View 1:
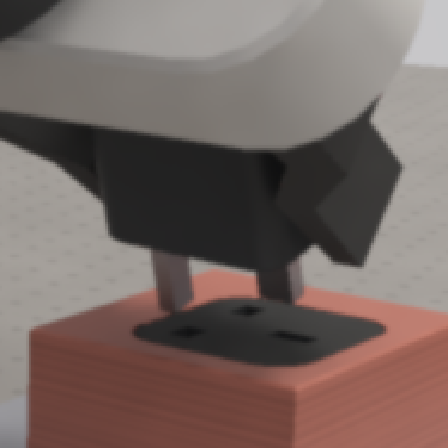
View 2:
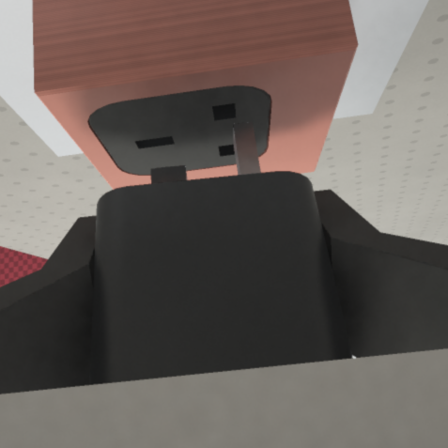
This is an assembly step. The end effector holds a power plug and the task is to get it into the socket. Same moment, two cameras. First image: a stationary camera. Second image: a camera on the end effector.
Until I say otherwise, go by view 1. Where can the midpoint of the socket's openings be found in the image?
(259, 329)

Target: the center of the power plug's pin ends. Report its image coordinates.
(249, 290)

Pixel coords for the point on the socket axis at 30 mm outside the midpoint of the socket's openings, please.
(266, 181)

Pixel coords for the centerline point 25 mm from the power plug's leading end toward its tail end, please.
(233, 177)

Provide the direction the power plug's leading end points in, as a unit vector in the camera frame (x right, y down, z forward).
[0.20, 0.88, 0.42]

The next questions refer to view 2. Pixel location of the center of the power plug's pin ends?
(201, 167)

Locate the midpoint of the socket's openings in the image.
(186, 138)

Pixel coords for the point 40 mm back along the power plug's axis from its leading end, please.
(217, 333)

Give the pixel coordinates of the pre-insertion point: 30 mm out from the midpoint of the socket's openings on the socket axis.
(199, 264)

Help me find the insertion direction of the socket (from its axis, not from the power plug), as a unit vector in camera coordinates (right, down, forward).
[-0.10, -0.96, 0.28]

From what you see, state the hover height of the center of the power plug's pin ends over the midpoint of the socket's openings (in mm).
8 mm

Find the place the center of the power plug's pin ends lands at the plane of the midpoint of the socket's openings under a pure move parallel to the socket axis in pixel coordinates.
(197, 136)

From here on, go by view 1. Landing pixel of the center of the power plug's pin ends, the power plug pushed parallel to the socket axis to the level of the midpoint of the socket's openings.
(247, 327)

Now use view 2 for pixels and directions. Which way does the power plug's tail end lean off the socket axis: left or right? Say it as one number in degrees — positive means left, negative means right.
1

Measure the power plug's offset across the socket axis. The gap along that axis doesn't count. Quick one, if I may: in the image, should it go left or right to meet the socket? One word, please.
left

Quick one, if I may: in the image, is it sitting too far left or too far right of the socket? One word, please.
right

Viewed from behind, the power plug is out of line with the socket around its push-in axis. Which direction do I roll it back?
Counterclockwise

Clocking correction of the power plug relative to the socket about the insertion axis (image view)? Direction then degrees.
CCW 3 deg

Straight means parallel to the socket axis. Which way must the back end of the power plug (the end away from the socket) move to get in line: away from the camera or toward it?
Away from the camera

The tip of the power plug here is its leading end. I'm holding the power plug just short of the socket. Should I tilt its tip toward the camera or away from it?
Toward the camera.
